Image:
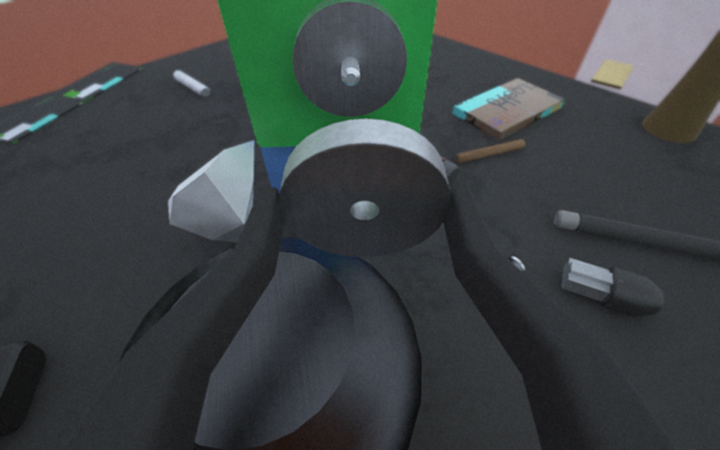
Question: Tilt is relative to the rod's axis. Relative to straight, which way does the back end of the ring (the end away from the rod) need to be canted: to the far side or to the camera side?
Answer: Camera side
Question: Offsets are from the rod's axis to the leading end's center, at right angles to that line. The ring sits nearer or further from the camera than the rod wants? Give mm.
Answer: Further, 5.8 mm.
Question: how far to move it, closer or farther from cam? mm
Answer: closer, 5.8 mm
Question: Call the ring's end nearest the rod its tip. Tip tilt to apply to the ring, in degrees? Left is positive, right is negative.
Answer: +2°
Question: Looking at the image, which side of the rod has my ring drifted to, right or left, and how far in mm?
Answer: Right, 1.7 mm
